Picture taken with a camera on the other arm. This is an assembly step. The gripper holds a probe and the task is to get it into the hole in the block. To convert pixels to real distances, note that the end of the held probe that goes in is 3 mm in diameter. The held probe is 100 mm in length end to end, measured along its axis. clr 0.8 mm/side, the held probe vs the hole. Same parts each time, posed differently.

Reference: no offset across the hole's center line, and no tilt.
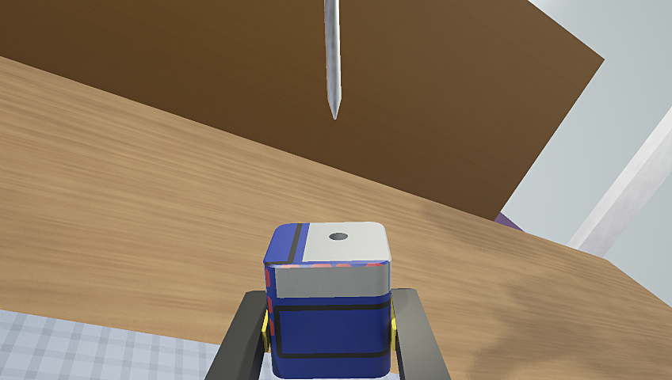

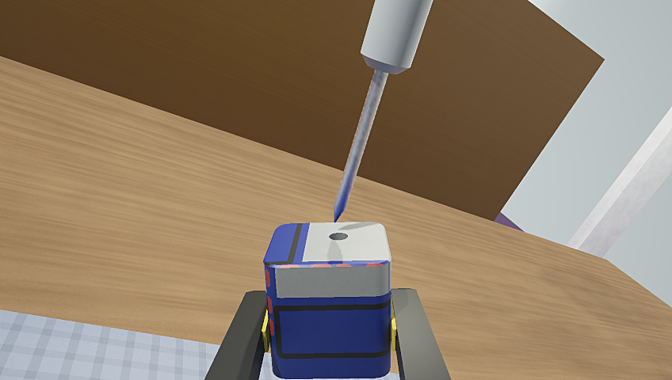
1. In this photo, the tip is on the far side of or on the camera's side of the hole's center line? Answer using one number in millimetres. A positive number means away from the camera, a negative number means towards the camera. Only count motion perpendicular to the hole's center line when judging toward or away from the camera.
3.1
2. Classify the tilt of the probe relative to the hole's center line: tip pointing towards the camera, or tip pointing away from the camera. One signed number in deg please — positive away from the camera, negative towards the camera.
8

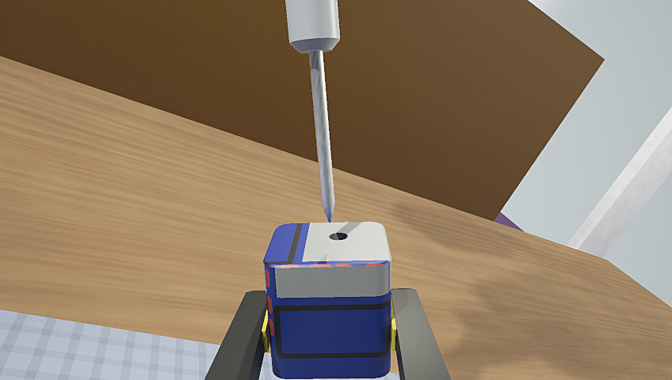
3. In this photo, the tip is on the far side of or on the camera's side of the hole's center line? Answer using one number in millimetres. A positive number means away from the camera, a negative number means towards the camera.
-2.4
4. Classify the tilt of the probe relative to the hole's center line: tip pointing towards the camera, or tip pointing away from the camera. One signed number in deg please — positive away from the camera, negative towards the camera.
-6

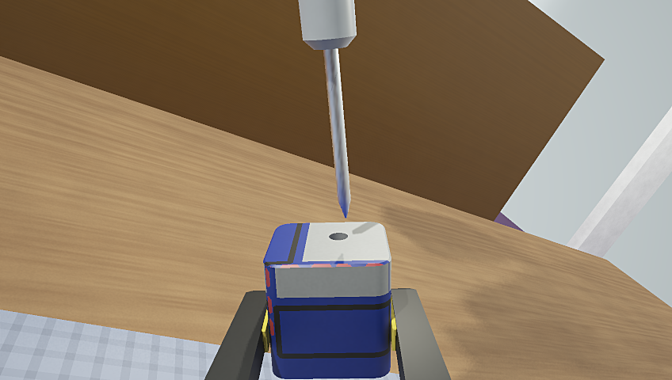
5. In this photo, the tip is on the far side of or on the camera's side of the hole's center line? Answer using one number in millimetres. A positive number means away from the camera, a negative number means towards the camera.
-1.0
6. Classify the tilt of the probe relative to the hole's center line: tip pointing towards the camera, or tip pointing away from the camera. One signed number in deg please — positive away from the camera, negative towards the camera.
4

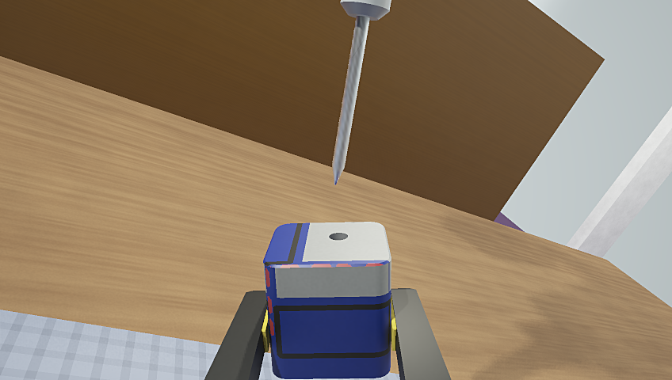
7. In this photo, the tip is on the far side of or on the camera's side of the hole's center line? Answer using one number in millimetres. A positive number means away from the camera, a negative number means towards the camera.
3.3
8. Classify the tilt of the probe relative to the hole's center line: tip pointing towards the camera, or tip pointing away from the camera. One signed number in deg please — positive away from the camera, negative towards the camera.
-4
